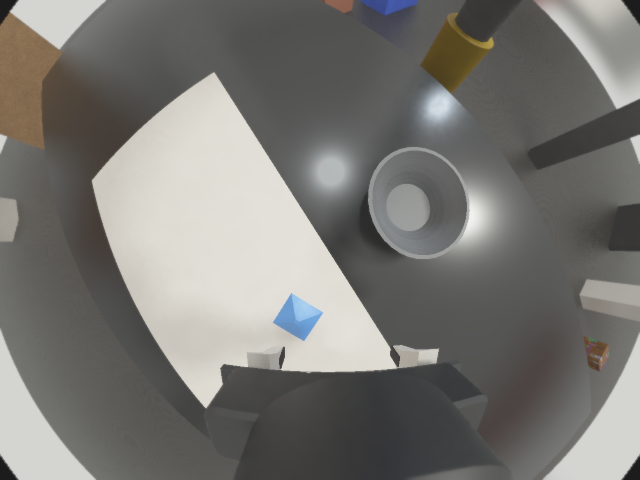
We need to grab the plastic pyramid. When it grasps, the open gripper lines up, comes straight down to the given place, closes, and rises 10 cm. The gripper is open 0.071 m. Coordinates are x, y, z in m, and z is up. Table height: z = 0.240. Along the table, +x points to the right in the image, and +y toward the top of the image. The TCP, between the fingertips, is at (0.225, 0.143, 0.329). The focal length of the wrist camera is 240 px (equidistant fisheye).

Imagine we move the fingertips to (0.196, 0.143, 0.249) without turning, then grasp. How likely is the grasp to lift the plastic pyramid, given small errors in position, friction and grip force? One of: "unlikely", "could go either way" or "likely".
unlikely

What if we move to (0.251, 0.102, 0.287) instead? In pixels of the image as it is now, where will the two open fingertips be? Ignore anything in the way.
(323, 372) and (400, 368)

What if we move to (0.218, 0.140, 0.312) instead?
(279, 344) and (374, 345)
